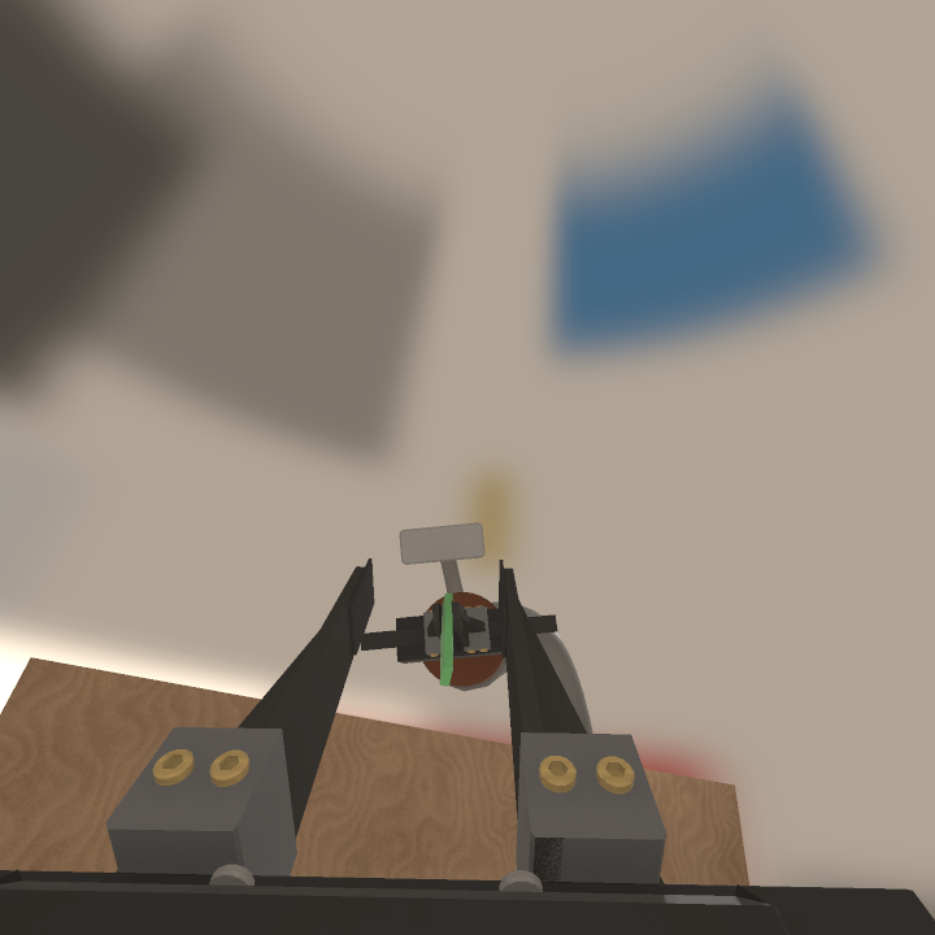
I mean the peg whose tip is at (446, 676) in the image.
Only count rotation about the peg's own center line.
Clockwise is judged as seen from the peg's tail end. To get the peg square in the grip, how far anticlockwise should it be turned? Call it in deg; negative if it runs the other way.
-18

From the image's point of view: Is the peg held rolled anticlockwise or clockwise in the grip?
Clockwise

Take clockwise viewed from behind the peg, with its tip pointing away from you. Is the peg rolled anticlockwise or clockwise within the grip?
Anticlockwise

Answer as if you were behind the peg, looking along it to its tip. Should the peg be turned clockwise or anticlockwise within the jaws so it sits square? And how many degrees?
Clockwise, 18°
